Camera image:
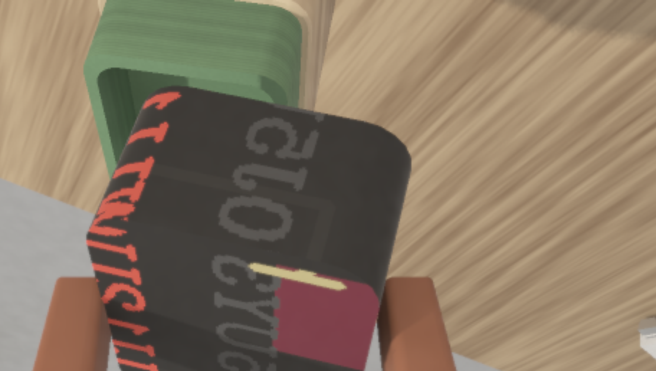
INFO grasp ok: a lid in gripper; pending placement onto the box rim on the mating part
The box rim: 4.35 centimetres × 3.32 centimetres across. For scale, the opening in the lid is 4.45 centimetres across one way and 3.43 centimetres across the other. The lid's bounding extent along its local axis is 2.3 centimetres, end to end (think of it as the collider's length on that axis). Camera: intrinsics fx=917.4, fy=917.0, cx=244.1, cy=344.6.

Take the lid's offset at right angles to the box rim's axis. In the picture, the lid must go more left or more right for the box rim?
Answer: More left
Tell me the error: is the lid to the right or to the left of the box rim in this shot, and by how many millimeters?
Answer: To the right, 15.2 millimeters
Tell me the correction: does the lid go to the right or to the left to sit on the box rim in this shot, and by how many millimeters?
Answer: To the left, 15.2 millimeters
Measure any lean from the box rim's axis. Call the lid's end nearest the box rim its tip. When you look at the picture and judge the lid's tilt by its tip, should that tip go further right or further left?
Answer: The tip should go further left.
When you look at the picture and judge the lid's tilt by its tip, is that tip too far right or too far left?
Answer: The tip is too far right.
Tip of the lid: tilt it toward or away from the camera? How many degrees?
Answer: Toward, 2.2°
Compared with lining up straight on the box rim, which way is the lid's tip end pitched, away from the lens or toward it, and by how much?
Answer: Away from the lens, 2.2°
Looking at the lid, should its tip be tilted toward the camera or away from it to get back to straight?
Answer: toward
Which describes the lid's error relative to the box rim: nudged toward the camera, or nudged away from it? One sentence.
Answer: It's nudged toward the camera.
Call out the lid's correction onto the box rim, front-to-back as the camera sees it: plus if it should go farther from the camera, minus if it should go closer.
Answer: +14.5 mm
